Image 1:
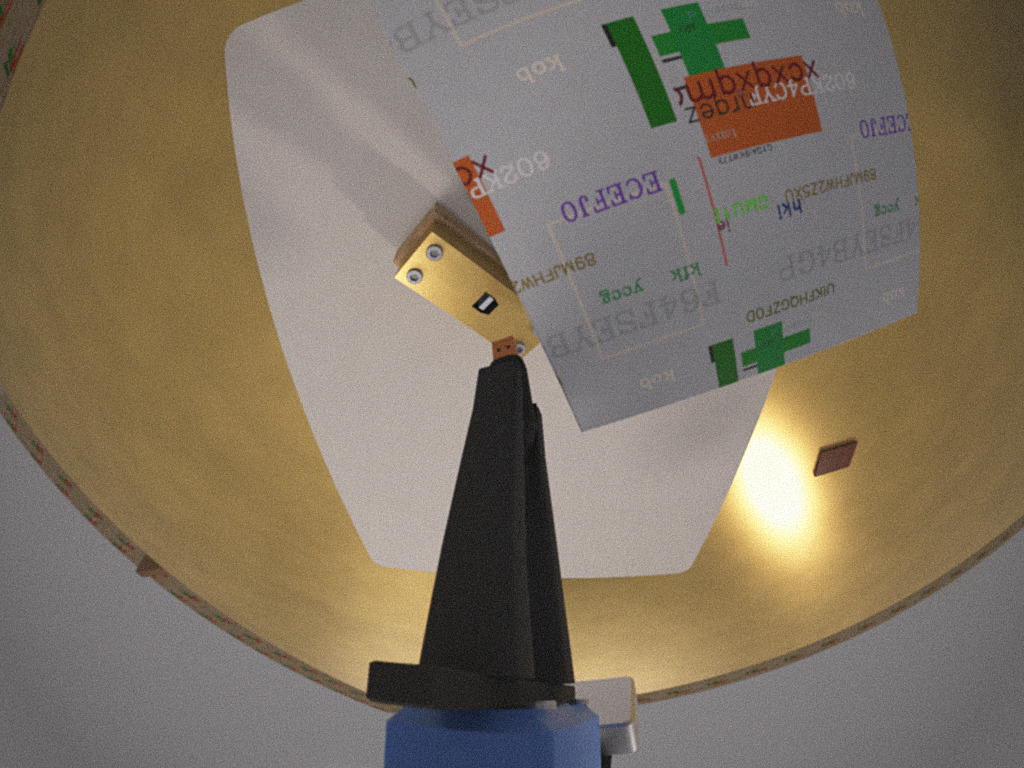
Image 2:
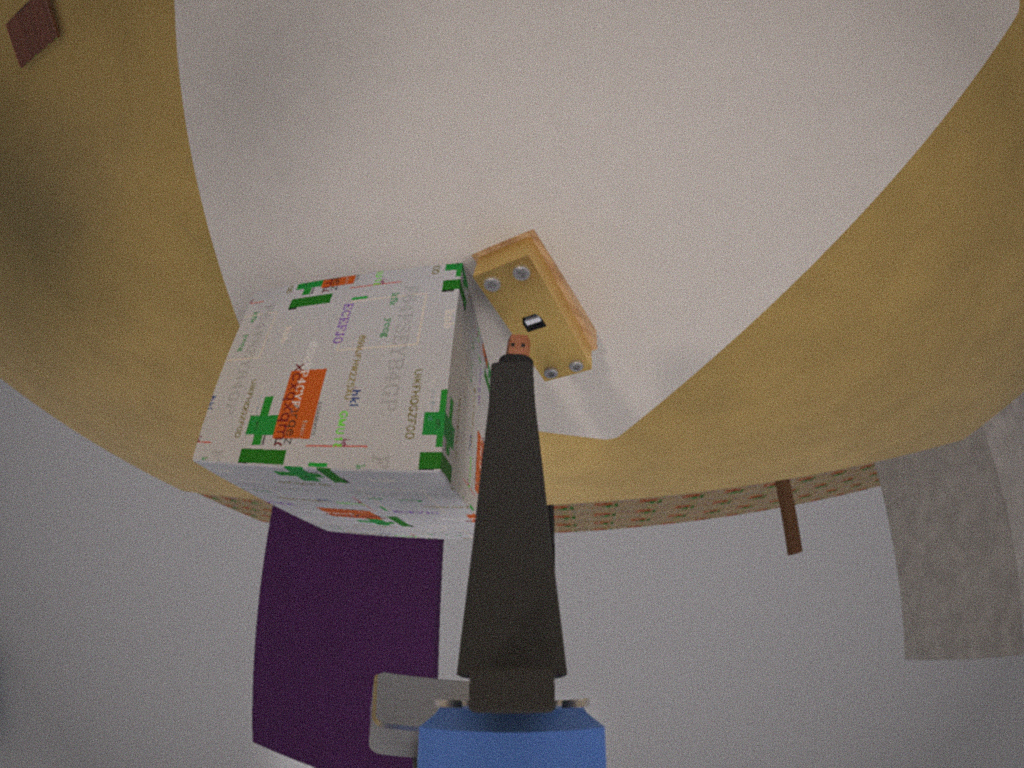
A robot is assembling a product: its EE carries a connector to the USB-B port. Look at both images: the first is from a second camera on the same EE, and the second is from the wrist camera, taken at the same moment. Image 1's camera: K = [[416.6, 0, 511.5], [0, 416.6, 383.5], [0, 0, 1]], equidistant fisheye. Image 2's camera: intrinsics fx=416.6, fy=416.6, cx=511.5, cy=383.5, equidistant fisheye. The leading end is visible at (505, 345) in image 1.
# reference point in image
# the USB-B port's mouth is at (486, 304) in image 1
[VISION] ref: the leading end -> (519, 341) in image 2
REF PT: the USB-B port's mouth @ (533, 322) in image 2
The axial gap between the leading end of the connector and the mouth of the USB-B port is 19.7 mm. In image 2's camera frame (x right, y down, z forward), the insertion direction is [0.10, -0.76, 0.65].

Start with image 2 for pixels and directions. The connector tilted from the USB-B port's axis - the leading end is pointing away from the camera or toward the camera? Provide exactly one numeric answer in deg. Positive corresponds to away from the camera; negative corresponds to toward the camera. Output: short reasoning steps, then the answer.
If it were straight, the connector would be seen about 44° from end-on
It's seen about 42° from end-on
Its tail end leans 44 - 42 = 2° toward the camera, so its leading end points away from the camera
Answer: 2
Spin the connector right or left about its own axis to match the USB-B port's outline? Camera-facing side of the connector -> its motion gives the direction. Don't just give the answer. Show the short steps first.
Across its leading end, its midline runs from (508, 341) to (530, 342)
Matched to the USB-B port, that would run from (509, 345) to (529, 338)
So it's rolled about 28° right
Answer: Left
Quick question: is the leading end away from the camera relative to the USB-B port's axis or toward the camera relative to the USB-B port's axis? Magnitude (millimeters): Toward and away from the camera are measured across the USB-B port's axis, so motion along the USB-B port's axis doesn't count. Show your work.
Image 2: leading end at (519, 341), USB-B port at (533, 322)
Image 1: leading end at (505, 345), USB-B port at (486, 304)
Let g be the gap along the axis, d the offset away from image 2's camera, and s the offset to the right in image 2
s ≈ -4.4 mm
In image 2 it looks 7.3 mm out along the axis: 0.66 g + 0.75 d + 0.01 s = 7.3
In image 1 it looks 15.2 mm out along the axis: 0.51 g - 0.83 d + 0.23 s = 15.2
Solving: g = 19.6 mm, d = -7.5 mm
Answer: 7.5 mm toward
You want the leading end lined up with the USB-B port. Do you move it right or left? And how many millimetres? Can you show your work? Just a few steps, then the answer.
Leading end at (519, 341), USB-B port at (533, 322)
Gap along the axis ≈ 19.7 mm
Pushed straight in, it lands at (523, 307)
Its miss has a component of 11.0 px left
Scale that way ≈ 2.53 px/mm
Offset = 11.0 / 2.53 = 4.3 mm
Answer: 4.3 mm right
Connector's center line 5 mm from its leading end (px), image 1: (506, 354)
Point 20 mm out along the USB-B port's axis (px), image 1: (487, 333)
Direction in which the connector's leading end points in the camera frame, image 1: [-0.09, -0.69, 0.72]
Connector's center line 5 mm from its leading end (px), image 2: (518, 351)
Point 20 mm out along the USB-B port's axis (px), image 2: (529, 358)
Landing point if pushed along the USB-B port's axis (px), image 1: (502, 316)
